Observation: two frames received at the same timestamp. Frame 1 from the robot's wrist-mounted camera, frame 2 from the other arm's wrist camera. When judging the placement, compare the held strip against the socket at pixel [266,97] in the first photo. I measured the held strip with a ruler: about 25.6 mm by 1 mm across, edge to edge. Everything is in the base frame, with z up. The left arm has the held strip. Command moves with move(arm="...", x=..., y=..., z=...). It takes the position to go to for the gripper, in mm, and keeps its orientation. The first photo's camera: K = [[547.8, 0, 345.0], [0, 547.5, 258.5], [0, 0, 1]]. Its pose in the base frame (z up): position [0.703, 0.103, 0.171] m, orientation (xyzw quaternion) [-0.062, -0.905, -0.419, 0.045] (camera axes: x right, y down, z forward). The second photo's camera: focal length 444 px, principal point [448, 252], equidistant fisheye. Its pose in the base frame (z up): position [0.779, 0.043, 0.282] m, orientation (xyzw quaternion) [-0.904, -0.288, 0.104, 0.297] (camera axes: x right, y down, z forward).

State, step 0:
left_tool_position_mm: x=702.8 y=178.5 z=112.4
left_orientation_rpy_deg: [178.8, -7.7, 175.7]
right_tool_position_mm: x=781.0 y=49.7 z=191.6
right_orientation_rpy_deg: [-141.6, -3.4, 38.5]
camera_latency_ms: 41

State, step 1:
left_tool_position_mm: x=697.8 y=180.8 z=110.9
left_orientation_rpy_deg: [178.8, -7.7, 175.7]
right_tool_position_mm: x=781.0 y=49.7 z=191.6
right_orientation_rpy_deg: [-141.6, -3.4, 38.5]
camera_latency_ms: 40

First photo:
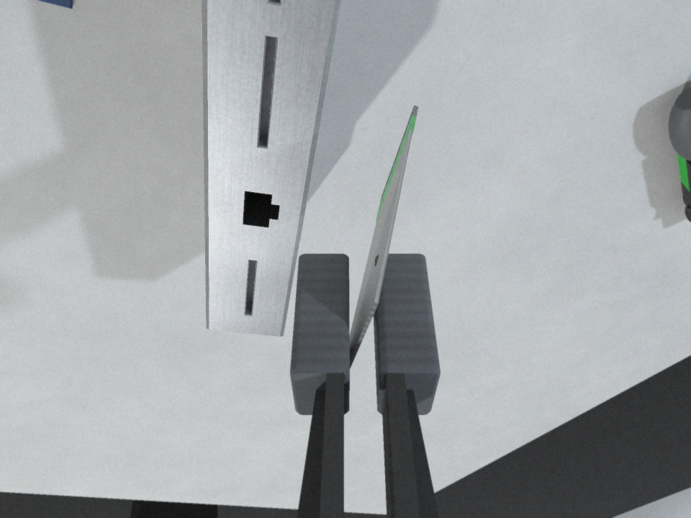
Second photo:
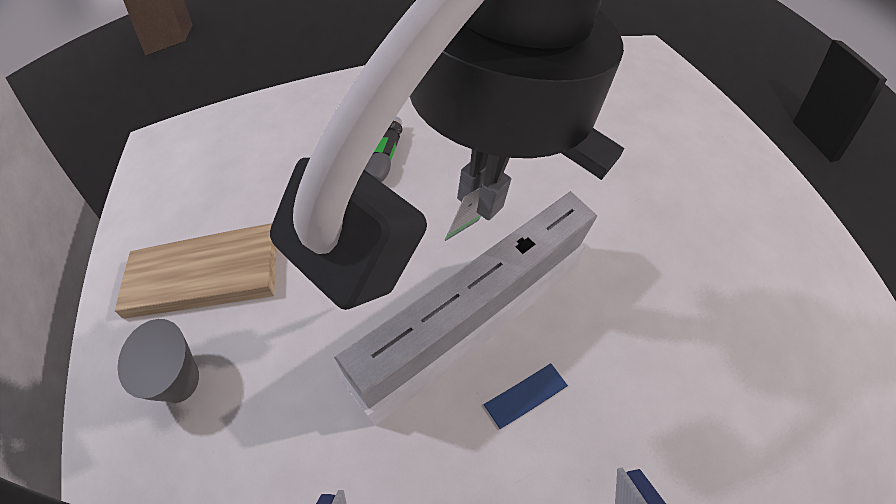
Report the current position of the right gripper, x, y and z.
x=781.0 y=49.7 z=191.6
